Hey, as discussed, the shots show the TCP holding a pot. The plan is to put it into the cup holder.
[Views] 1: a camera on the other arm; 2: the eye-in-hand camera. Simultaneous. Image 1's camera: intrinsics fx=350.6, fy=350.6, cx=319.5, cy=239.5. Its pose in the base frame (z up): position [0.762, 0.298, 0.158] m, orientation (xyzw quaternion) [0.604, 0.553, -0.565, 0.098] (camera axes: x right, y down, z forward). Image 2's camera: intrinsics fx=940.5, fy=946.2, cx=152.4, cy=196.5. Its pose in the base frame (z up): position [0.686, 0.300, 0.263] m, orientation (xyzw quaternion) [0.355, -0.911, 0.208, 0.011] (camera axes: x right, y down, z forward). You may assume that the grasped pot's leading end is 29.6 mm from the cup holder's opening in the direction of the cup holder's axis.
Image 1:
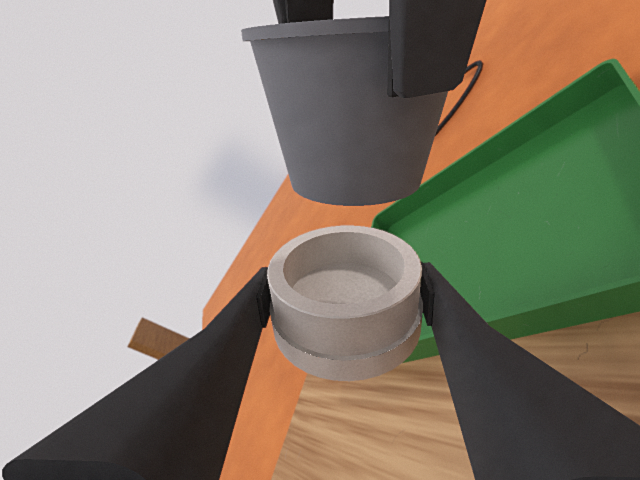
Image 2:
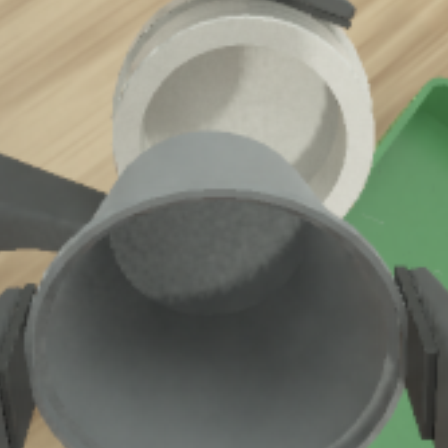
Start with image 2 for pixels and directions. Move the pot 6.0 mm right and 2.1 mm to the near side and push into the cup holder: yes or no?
No. Tilt the pot's rear end 2.5 degrees to the near side, pivoting on its leading end. Then make that move, and push it straight in.
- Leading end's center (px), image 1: (355, 180)
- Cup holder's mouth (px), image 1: (343, 262)
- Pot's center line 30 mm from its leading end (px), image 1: (355, 49)
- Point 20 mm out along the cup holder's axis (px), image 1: (340, 206)
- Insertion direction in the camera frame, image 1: [0.08, 0.85, 0.53]
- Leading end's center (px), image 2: (208, 228)
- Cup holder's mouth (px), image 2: (242, 146)
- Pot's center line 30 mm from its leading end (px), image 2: (214, 340)
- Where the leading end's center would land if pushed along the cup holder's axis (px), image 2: (209, 157)
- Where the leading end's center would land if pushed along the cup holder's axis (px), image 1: (357, 271)

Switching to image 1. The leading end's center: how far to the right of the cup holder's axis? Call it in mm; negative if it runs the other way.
4.3

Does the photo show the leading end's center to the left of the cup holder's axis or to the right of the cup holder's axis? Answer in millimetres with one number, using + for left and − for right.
-4.3
